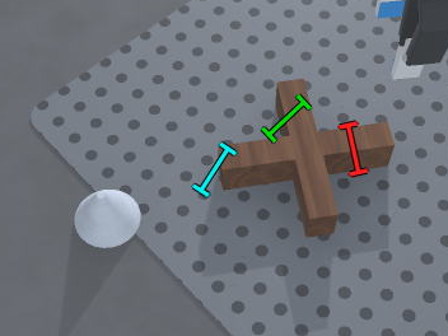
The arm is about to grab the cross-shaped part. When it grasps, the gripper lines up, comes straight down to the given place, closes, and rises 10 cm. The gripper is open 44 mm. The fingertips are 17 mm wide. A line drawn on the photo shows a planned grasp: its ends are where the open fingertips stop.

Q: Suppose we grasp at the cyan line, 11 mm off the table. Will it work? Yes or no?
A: No
